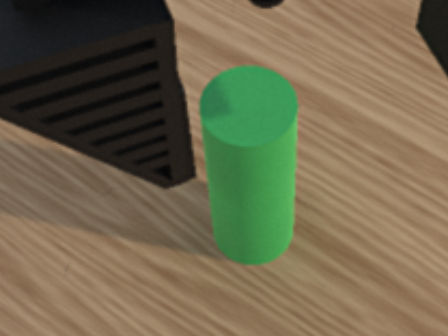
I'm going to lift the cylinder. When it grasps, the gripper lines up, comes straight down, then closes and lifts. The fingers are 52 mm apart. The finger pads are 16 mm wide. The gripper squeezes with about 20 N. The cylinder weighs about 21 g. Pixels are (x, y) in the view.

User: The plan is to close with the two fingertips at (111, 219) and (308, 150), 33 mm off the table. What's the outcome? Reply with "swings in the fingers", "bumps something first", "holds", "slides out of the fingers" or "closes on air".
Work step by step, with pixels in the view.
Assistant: Way in: clear.
The fingers overlap it by 28 mm from their tips.
Width at the pads: 24 mm
Once gripped, the pads press on it head-on.
Weight: about 21 g
Center of mass: (251, 173), 1 mm horizontally from the middle of where it's gripped
The pads can hold that.
Answer: holds
